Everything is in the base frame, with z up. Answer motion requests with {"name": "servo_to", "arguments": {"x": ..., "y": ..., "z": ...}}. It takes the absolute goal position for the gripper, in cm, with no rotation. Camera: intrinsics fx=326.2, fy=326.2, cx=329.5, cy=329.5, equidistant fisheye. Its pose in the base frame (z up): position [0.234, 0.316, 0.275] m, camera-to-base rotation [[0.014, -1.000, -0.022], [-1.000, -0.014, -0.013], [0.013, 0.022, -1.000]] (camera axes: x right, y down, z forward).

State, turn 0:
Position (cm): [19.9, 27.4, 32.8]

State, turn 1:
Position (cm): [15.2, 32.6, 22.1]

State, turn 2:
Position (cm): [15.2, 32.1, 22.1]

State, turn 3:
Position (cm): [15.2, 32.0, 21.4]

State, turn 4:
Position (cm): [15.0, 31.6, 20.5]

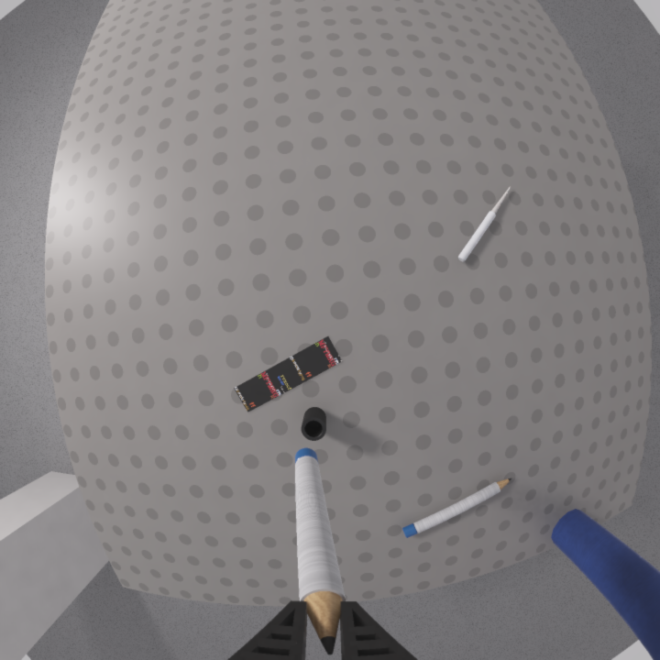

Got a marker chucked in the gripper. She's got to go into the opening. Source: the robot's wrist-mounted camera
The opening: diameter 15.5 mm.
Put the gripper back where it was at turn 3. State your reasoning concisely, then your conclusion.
Now at [15.0, 31.6, 20.5]
Move by [0.2, 0.4, 0.9]
x: 15.0 + 0.2 = 15.2
y: 31.6 + 0.4 = 32.0
z: 20.5 + 0.9 = 21.4
=> {"name": "servo_to", "arguments": {"x": 15.2, "y": 32.0, "z": 21.4}}
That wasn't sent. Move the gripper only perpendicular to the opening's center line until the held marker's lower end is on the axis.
{"name": "servo_to", "arguments": {"x": 14.0, "y": 31.4, "z": 20.5}}
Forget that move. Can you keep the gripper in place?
{"name": "servo_to", "arguments": {"x": 15.0, "y": 31.6, "z": 20.5}}
